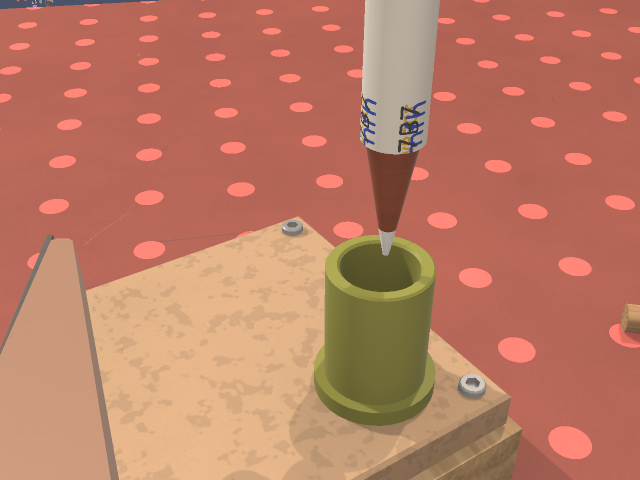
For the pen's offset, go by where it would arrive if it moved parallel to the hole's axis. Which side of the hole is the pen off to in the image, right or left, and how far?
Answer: Right, 0.8 mm
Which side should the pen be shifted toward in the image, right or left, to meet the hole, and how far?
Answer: Left, 0.8 mm
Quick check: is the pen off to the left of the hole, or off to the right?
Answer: It's off to the right.
